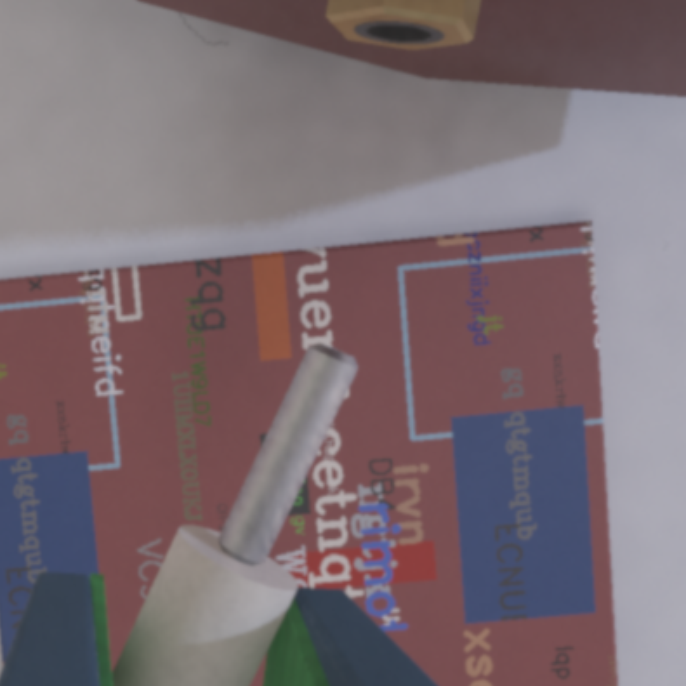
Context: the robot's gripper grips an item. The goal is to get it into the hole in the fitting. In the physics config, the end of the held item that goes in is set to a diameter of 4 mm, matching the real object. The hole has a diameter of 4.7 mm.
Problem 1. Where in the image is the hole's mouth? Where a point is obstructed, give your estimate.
[398, 32]

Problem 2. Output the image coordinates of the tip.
[336, 350]

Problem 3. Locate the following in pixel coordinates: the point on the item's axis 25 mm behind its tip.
[201, 633]

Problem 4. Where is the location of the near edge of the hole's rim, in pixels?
[400, 24]

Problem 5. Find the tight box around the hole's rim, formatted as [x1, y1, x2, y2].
[366, 24, 431, 40]

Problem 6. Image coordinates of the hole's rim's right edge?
[431, 35]

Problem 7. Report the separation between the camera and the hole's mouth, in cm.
8.7 cm

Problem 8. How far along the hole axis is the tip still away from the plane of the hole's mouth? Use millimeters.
24 mm

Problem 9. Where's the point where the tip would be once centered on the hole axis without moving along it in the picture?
[339, 350]

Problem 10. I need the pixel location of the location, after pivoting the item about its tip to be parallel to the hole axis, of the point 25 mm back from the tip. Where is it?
[278, 662]

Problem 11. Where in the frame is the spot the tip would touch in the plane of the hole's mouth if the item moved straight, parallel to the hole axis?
[395, 34]

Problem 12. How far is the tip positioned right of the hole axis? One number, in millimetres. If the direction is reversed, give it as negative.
0
